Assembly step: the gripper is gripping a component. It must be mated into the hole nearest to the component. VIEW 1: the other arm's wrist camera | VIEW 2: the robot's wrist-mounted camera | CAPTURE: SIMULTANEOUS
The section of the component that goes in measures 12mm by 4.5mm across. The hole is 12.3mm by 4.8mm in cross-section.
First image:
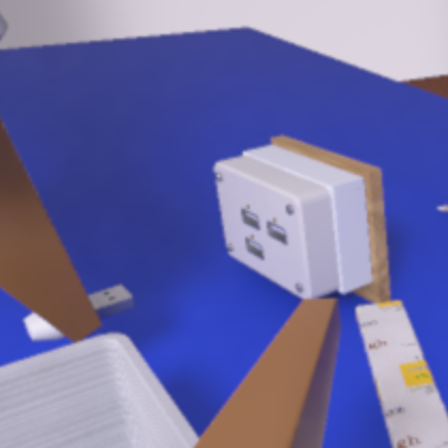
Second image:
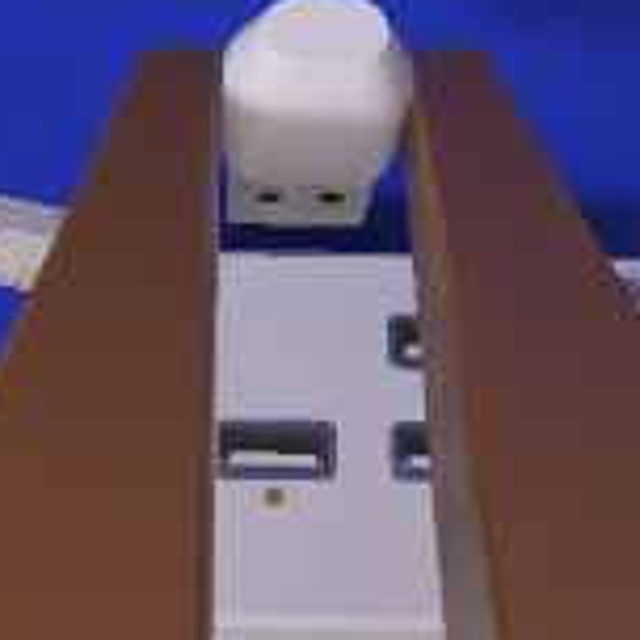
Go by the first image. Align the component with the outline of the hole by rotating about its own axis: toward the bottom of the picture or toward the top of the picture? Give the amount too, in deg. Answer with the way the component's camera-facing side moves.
1 degree down
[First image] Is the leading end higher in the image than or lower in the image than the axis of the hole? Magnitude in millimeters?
4.6 mm lower
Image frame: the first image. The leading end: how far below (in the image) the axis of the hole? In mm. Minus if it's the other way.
4.6
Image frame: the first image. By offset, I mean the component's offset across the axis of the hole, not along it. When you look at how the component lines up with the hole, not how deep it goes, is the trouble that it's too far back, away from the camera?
Yes
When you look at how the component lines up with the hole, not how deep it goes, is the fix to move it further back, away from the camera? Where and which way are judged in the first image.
No
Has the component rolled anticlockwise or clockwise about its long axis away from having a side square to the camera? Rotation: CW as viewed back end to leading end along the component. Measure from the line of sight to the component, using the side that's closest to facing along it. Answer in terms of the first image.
Clockwise
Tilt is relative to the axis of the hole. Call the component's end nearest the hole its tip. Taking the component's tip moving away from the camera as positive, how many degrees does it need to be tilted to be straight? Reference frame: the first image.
4°
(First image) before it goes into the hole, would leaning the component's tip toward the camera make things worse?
yes
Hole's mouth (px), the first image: (276, 232)
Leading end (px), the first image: (128, 295)
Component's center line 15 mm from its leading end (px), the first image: (80, 312)
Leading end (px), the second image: (294, 202)
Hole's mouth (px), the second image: (273, 449)
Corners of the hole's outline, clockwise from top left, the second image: (219, 427), (328, 428), (328, 472), (218, 470)
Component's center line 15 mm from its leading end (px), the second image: (309, 122)
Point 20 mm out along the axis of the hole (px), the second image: (276, 393)
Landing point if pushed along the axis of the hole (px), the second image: (282, 400)
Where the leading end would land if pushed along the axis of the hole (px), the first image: (277, 245)
